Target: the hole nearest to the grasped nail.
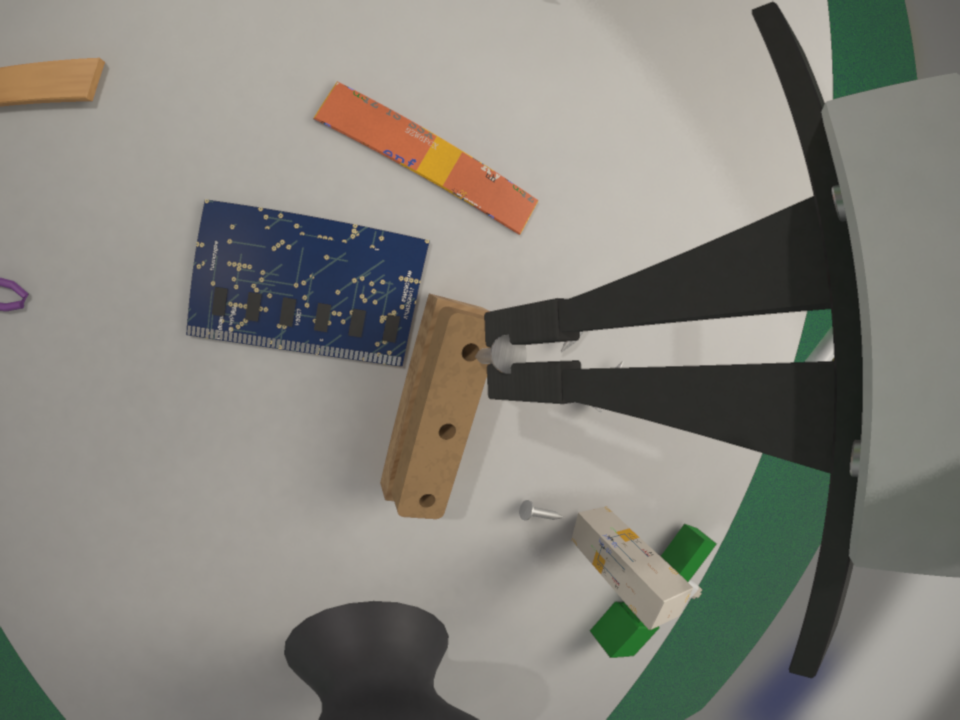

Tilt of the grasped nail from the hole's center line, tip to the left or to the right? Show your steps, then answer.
Tip at x=476, y=356
20 mm back along its center line: x=498, y=355
If it were straight, that would be at x=497, y=374
The difference has a component of 2.0 px to the right
At about 3.04 px/mm, that's 2.0 / 3.04 = 0.7 mm
Its back end leans asin(0.7 / 20) = 2° that way, so its tip points to the left
So: Left
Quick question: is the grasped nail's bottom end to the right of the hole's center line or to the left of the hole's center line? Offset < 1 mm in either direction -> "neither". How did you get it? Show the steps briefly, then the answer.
Tip at x=476, y=356, hole at x=470, y=352
Gap along the axis ≈ 6.5 mm
Pushed straight in, it lands at x=470, y=351
Its miss has a component of 0.6 px to the left
Scale that way ≈ 2.62 px/mm
Offset = 0.6 / 2.62 = 0.2 mm
So: neither
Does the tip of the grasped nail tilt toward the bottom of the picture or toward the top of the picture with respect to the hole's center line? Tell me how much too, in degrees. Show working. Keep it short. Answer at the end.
Tip at x=476, y=356
20 mm back along its center line: x=498, y=355
If it were straight, that would be at x=497, y=374
The difference has a component of 18.5 px toward the top of the picture
At about 3.1 px/mm, that's 18.5 / 3.1 = 6.0 mm
Its back end leans asin(6.0 / 20) = 17° that way, so its tip points toward the bottom of the picture
So: 17° down
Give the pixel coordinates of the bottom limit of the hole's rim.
x=470, y=361
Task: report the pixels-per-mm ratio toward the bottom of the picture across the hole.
2.6
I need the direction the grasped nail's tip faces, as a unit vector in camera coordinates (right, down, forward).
[-0.36, 0.02, 0.93]
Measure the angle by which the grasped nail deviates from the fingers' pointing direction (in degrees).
14
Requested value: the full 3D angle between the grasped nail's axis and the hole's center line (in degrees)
18
